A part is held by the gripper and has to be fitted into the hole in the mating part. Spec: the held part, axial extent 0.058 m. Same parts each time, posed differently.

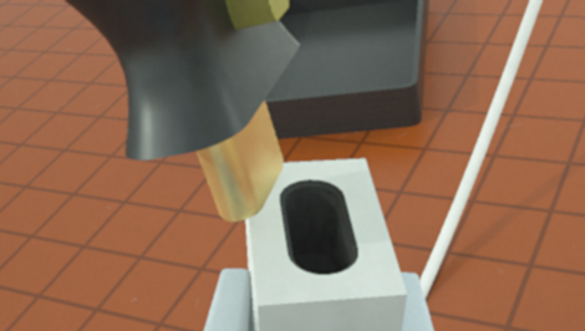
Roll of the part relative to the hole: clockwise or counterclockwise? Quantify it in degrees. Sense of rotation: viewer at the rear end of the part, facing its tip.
18 degrees clockwise
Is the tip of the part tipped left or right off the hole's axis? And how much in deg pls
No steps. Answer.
16 degrees right
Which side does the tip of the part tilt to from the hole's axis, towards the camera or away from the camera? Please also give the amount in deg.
11 degrees towards
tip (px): [254, 190]
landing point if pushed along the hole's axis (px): [255, 220]

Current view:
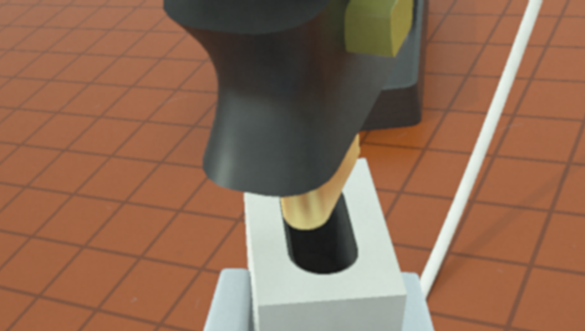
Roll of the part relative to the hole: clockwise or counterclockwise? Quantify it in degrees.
28 degrees clockwise
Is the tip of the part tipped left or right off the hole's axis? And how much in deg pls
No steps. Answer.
6 degrees right
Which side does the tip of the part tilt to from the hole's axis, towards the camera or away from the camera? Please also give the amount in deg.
4 degrees away
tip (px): [322, 185]
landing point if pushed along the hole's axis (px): [321, 238]

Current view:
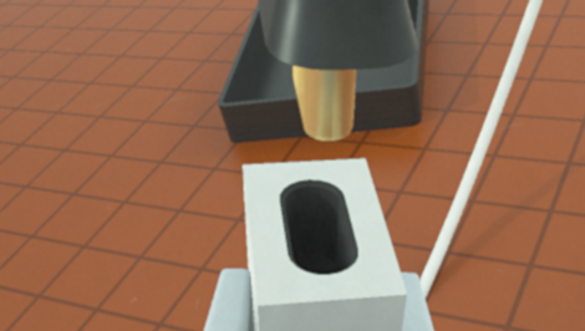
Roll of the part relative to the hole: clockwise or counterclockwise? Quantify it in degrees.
0 degrees
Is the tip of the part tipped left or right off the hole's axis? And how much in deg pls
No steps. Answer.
0 degrees
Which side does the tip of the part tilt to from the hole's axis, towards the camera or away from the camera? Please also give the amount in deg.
0 degrees
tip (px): [321, 103]
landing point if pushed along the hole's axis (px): [318, 225]

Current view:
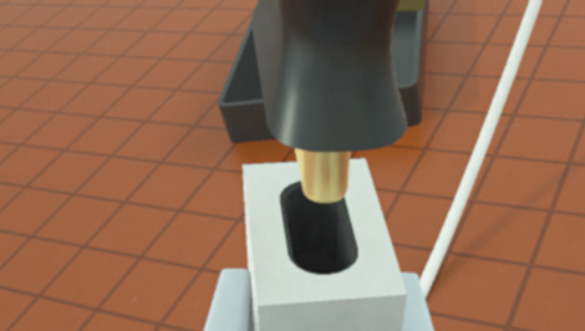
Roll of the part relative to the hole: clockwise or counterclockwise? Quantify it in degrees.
0 degrees
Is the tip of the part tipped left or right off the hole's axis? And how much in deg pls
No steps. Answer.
0 degrees
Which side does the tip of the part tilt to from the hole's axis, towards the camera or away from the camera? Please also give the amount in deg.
0 degrees
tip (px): [319, 164]
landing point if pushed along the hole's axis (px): [317, 223]

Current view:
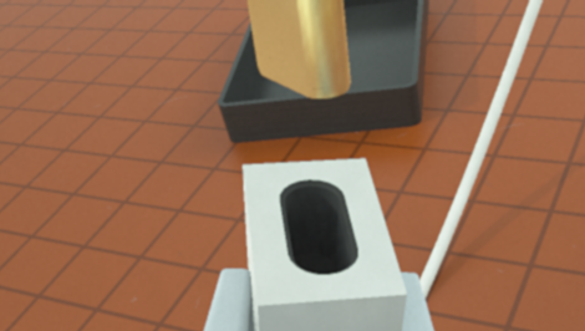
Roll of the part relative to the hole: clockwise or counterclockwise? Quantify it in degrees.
24 degrees counterclockwise
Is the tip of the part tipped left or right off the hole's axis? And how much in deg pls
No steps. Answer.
8 degrees right
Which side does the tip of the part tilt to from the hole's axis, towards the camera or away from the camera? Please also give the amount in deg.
10 degrees towards
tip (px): [303, 79]
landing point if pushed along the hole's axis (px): [302, 204]
